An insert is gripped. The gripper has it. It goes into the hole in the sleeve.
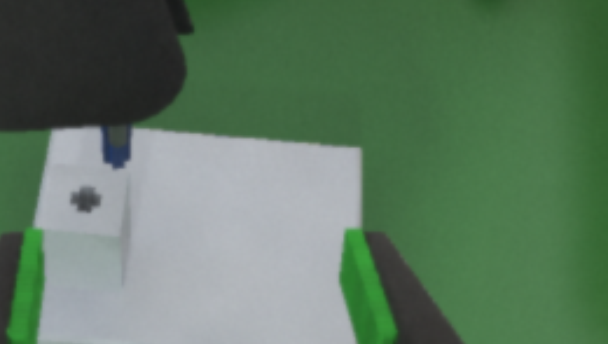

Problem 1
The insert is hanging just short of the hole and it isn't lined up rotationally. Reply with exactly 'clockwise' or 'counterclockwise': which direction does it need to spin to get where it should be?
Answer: clockwise

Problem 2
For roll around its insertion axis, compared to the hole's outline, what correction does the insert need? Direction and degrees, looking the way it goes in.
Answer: Clockwise 15°

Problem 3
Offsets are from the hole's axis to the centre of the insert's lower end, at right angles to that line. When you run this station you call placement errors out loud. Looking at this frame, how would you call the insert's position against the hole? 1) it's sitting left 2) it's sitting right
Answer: 2

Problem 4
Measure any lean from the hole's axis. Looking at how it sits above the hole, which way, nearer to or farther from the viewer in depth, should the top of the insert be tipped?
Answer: Away from the viewer

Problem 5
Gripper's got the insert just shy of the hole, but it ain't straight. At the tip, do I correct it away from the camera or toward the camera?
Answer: Toward

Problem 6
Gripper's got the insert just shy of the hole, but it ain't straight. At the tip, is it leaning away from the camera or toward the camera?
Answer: Away

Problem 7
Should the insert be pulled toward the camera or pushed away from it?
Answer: pulled

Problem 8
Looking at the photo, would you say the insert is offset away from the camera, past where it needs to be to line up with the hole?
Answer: Yes

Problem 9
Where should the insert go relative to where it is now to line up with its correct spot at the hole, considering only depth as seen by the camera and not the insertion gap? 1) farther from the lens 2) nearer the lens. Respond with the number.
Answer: 2
